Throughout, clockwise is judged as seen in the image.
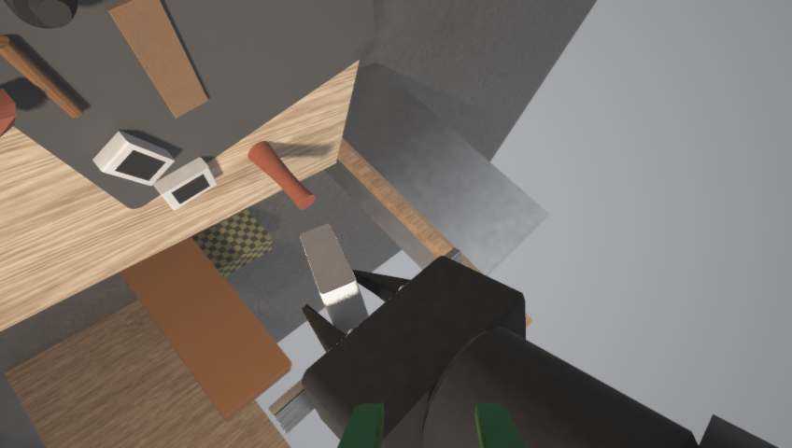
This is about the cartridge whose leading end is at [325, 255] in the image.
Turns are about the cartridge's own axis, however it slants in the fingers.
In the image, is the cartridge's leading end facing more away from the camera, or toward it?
toward

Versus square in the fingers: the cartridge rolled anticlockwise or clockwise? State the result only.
clockwise
